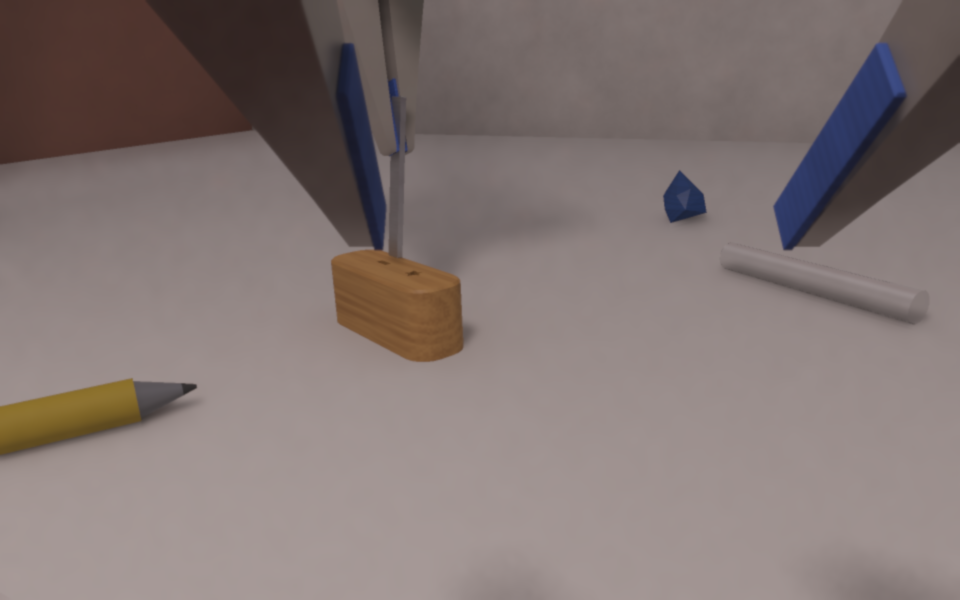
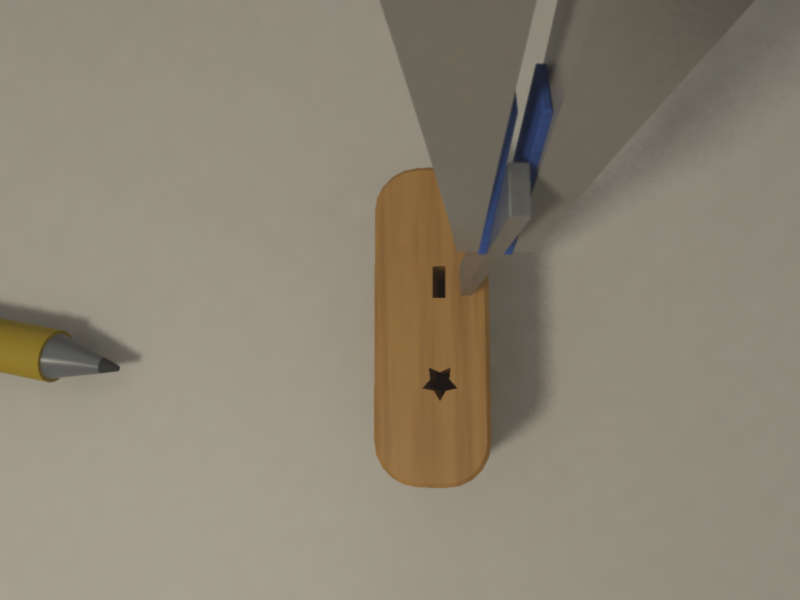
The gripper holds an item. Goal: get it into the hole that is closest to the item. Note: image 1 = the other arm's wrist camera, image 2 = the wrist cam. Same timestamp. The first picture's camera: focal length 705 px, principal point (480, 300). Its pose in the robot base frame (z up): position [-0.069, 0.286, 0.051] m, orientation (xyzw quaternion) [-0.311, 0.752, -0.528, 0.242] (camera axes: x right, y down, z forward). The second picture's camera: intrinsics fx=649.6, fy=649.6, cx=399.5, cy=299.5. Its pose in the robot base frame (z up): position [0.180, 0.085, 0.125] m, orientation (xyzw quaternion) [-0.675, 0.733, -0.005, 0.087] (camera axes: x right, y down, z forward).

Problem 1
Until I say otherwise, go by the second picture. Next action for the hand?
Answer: Swing the item's top 7° left, pivoting on its lower end. Move the item 6.9 mm left. Then push it straight in.

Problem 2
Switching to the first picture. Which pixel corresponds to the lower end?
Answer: (395, 256)

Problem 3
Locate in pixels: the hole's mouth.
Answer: (383, 262)

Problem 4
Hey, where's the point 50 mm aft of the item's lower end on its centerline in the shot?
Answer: (397, 153)

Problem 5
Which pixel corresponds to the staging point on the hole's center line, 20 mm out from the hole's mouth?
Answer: (380, 222)

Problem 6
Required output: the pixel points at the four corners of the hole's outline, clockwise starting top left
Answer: (376, 261), (382, 260), (391, 263), (385, 264)

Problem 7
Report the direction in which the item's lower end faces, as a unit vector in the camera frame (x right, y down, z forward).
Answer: [-0.05, 0.97, 0.24]

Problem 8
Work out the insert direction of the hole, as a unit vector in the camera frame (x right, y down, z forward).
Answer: [0.04, 0.95, 0.32]

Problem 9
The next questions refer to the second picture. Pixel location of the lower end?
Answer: (465, 280)

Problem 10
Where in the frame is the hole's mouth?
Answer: (438, 282)

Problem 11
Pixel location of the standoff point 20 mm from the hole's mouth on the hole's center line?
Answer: (433, 268)

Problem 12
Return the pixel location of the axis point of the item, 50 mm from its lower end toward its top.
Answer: (493, 233)

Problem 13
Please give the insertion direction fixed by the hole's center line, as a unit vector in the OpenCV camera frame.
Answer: [0.12, 0.12, 0.98]

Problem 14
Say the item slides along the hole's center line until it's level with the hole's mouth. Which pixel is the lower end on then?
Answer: (465, 281)

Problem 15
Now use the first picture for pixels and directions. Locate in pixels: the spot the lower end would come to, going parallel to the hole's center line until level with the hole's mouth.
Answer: (395, 259)

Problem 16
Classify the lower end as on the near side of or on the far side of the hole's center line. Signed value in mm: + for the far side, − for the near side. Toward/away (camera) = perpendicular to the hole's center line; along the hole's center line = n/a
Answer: 3.7

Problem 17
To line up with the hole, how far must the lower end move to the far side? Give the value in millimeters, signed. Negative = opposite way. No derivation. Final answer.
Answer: -3.7
